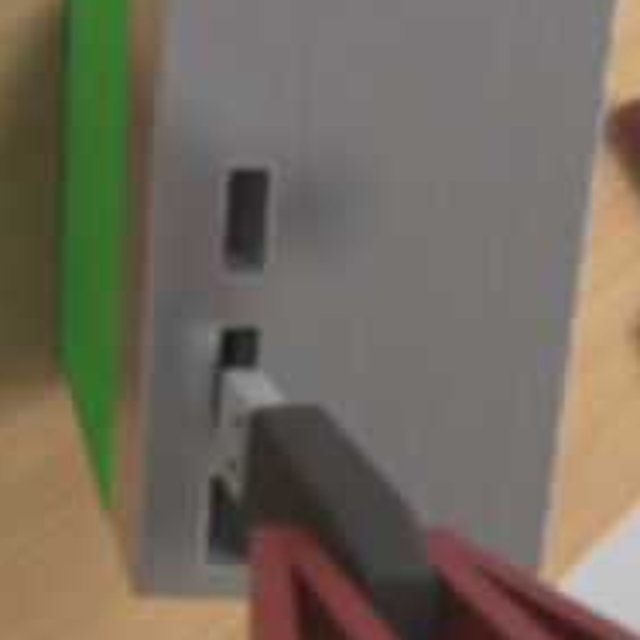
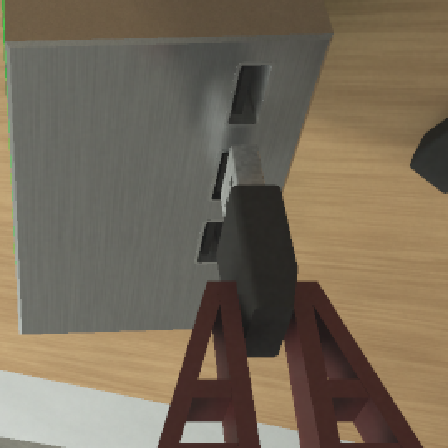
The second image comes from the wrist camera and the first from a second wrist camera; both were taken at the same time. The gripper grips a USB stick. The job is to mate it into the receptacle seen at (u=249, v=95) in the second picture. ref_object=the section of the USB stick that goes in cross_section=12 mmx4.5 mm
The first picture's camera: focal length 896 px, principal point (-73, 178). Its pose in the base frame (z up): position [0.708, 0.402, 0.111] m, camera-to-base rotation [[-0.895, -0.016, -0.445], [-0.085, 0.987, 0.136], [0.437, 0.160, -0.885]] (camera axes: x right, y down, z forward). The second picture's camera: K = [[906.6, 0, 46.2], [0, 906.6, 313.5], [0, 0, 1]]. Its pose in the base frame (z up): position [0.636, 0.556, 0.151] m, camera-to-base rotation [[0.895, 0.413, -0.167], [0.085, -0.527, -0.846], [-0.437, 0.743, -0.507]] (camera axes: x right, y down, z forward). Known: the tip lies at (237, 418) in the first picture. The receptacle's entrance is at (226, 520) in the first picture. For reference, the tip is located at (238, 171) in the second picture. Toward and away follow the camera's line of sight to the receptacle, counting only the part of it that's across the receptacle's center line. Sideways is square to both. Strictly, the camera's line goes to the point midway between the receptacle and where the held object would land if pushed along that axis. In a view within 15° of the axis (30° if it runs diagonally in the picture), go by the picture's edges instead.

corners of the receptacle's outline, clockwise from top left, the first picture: (209, 473), (250, 474), (244, 567), (203, 566)
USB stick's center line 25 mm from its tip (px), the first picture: (334, 560)
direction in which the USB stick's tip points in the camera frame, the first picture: [-0.01, -0.25, 0.97]
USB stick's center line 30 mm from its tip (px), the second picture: (261, 306)
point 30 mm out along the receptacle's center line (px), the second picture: (283, 241)
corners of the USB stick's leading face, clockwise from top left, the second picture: (230, 144), (257, 144), (245, 196), (219, 196)
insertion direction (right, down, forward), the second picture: [-0.04, -0.83, 0.56]
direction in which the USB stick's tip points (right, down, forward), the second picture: [0.01, -0.78, 0.62]
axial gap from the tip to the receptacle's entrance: 2.6 mm
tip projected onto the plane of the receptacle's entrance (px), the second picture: (235, 159)
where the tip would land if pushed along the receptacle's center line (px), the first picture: (230, 408)
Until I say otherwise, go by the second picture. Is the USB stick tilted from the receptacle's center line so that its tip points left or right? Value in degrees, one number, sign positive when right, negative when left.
1
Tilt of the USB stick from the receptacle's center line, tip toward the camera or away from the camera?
away
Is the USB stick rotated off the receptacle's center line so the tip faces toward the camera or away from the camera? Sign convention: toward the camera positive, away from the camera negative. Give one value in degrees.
-5
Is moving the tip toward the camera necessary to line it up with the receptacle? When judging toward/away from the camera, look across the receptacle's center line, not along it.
yes
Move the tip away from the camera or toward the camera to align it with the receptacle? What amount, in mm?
toward, 14.0 mm
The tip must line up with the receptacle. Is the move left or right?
right
